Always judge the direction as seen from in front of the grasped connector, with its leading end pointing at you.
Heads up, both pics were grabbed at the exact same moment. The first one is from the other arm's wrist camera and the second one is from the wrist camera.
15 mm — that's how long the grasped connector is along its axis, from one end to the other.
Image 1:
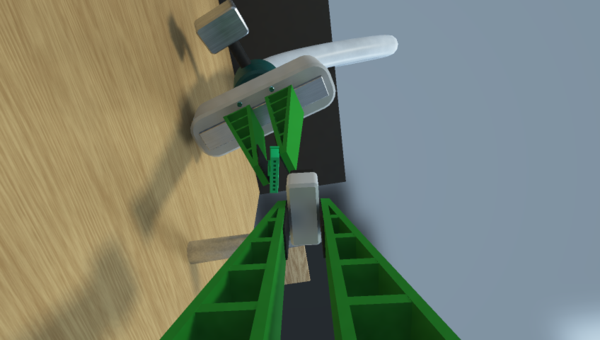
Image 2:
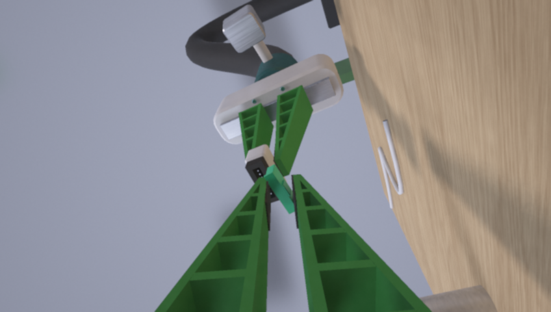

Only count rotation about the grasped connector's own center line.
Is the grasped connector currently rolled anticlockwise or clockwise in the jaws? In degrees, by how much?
clockwise, 27°
